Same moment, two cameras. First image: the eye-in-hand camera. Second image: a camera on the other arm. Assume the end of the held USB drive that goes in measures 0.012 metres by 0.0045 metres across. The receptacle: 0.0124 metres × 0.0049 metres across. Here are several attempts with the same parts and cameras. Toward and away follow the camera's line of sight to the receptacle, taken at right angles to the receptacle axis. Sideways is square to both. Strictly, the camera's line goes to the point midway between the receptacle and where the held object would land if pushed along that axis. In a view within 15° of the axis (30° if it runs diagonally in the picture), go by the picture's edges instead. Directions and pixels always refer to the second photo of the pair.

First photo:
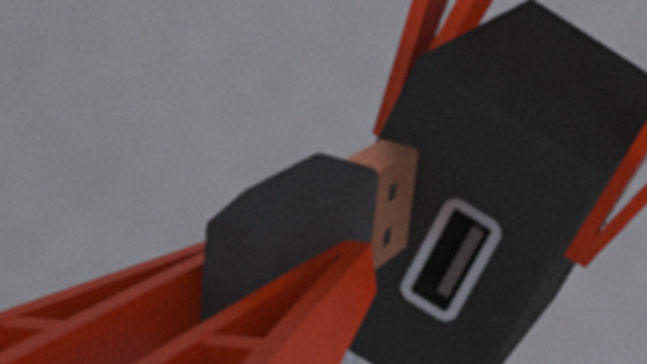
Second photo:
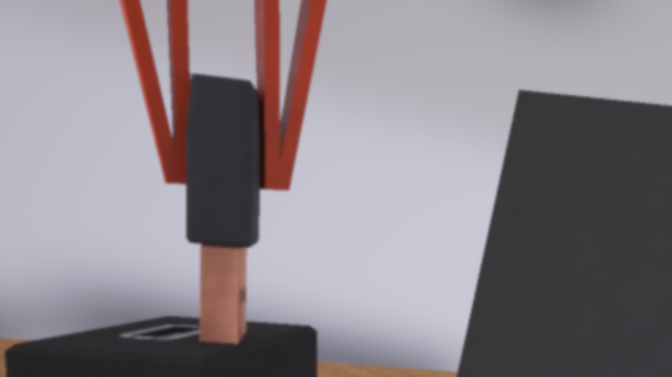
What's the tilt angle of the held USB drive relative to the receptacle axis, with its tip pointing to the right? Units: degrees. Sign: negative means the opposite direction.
-2

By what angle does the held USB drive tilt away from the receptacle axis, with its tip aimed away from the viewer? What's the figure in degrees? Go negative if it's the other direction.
1

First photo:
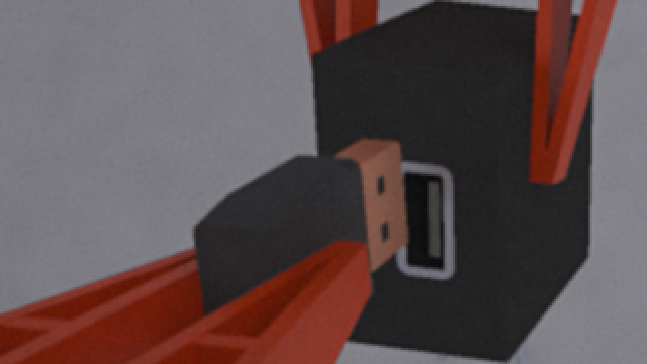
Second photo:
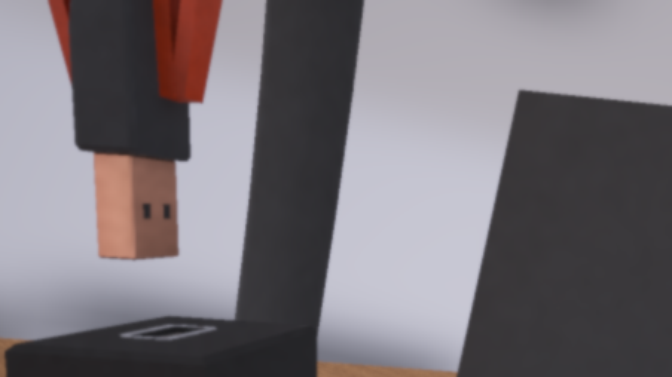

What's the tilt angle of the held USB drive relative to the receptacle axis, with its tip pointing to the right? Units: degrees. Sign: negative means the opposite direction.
0

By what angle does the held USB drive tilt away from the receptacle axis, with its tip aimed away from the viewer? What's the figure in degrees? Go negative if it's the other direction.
0

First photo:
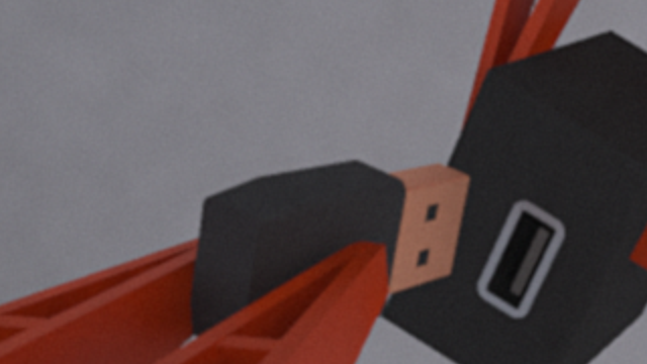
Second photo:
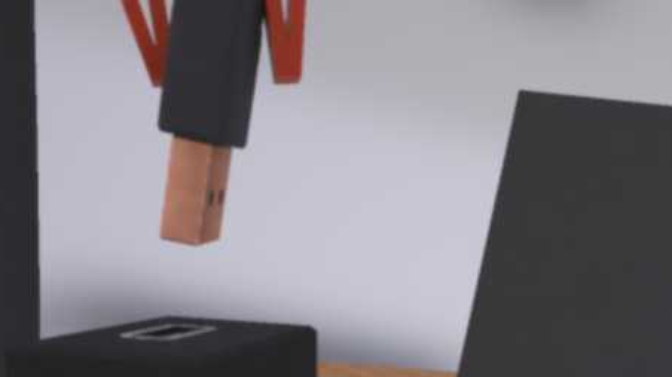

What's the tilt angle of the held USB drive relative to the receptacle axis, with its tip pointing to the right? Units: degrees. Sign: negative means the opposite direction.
-9

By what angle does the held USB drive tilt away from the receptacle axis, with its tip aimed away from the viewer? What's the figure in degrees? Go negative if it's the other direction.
4

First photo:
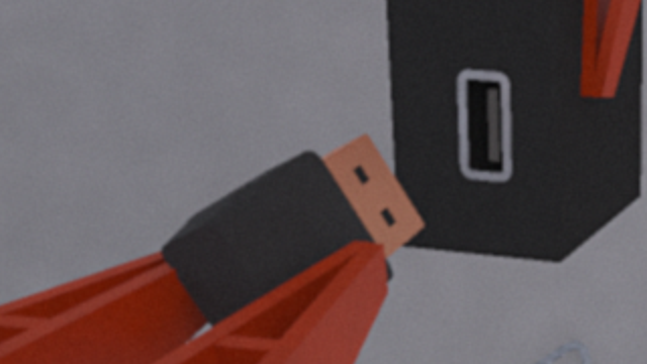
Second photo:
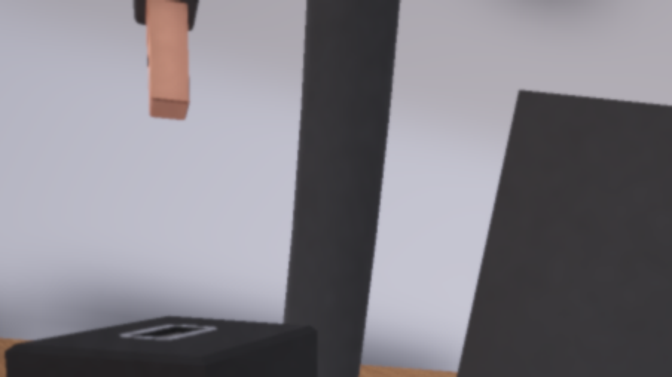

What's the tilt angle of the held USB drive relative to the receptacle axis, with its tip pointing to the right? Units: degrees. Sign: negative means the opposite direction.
0

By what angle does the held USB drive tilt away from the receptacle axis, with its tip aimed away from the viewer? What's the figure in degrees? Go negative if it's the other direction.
-6

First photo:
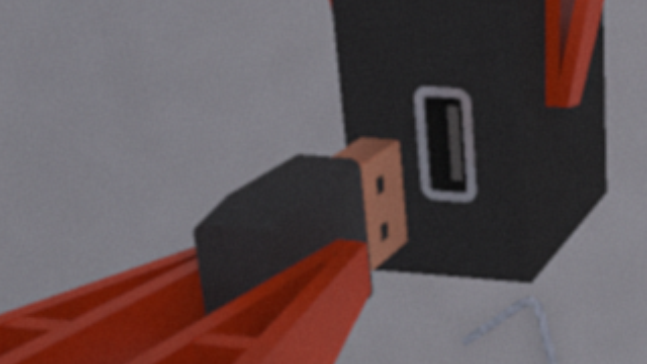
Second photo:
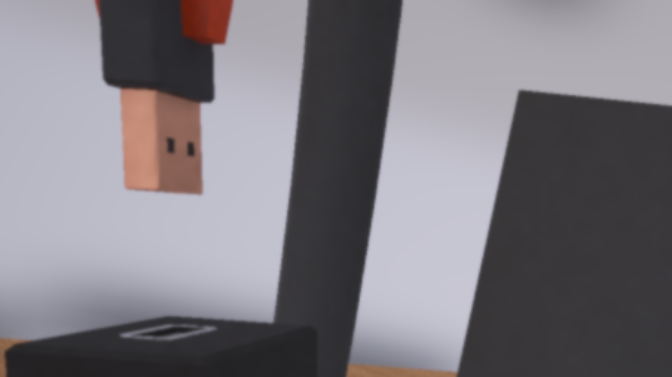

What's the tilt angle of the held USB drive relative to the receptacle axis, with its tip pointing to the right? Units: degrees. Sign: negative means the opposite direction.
0

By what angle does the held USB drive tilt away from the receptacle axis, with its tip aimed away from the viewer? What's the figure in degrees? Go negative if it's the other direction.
0
